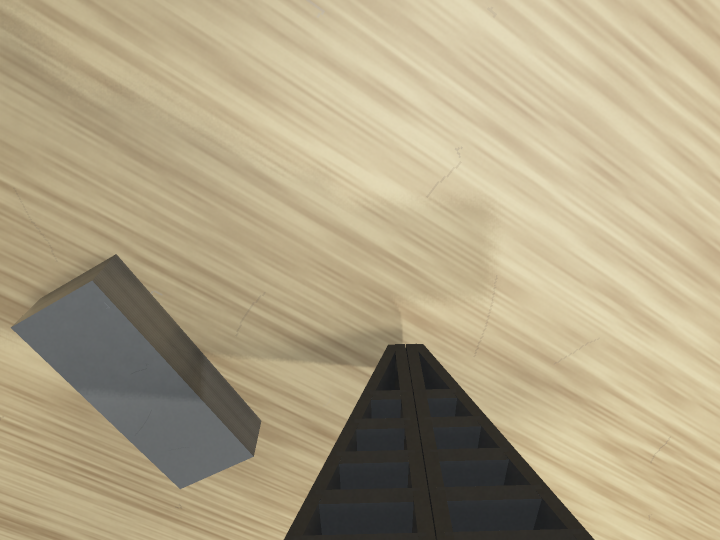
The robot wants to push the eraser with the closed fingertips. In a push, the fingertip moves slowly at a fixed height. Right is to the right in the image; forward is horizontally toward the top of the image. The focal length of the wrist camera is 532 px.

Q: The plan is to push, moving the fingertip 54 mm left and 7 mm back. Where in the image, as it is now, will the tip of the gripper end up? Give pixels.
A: (178, 391)

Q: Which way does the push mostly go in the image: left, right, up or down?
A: left

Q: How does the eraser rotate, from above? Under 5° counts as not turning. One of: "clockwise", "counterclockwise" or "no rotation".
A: clockwise

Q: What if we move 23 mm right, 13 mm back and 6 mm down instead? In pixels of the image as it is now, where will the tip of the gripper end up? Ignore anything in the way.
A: (492, 393)
